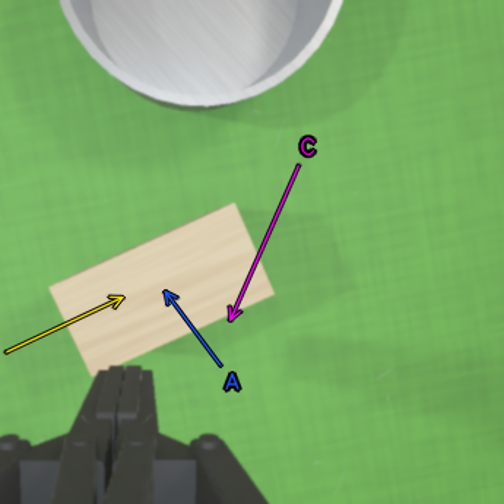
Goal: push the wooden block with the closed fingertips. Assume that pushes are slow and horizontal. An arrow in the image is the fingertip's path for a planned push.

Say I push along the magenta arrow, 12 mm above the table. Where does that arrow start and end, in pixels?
From (298, 165) to (230, 319)

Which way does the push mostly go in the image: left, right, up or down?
down

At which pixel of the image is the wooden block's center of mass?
(161, 283)

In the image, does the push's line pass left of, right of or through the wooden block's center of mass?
Right of it

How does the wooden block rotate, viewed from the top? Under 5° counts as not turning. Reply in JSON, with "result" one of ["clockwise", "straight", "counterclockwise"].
{"result": "clockwise"}
